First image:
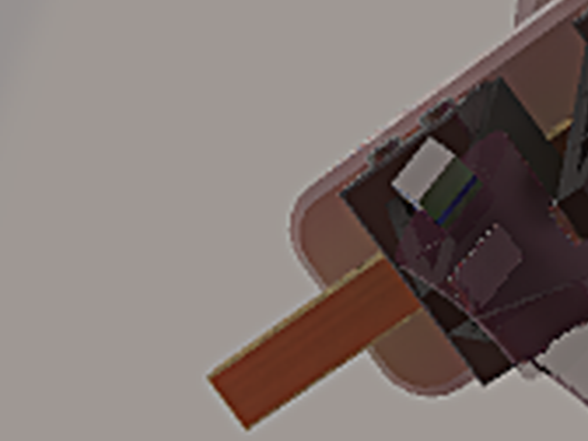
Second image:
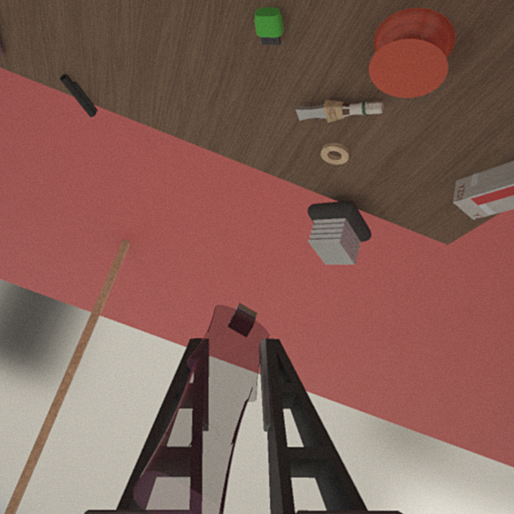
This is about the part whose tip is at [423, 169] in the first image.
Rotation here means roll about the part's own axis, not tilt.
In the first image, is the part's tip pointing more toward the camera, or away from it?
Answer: Toward
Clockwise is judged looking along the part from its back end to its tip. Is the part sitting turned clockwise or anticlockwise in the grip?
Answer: Clockwise
